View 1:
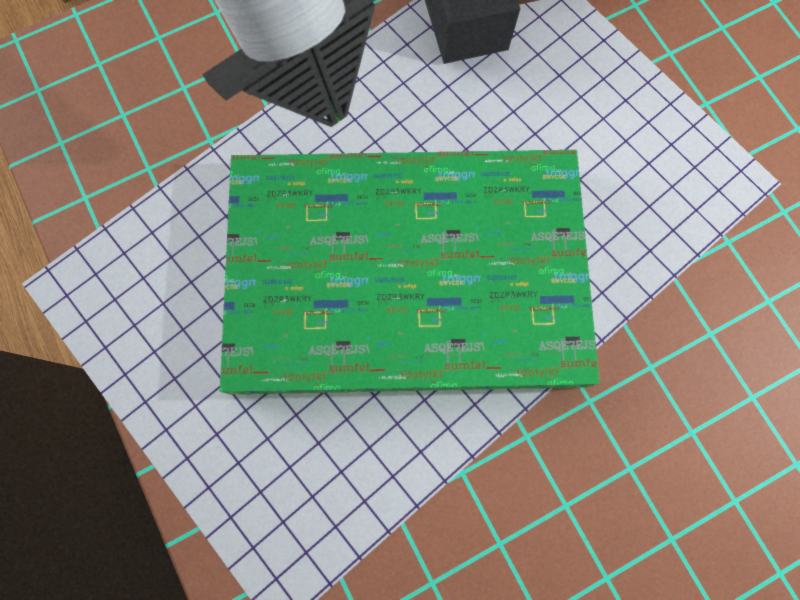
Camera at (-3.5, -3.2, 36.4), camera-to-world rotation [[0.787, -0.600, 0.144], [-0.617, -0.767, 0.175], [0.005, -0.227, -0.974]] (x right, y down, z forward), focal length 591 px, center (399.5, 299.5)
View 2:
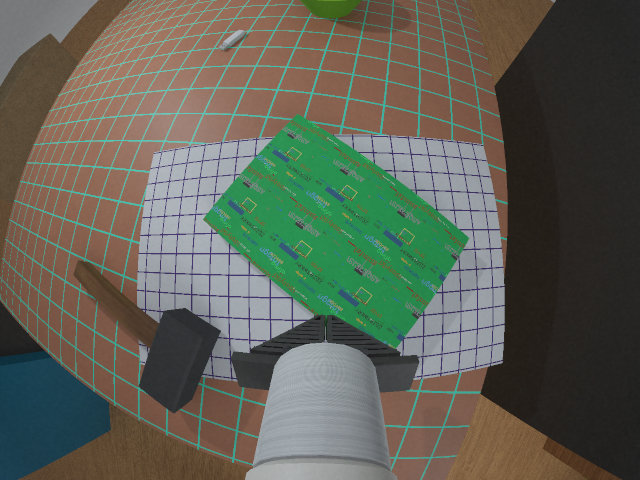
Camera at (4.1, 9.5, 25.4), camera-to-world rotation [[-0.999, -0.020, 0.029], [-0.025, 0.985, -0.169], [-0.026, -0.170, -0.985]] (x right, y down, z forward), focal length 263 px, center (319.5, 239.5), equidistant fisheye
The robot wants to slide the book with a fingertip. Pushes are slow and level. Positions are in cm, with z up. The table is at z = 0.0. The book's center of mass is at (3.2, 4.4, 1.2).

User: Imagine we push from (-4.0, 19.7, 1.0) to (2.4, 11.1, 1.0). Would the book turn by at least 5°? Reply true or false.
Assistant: true
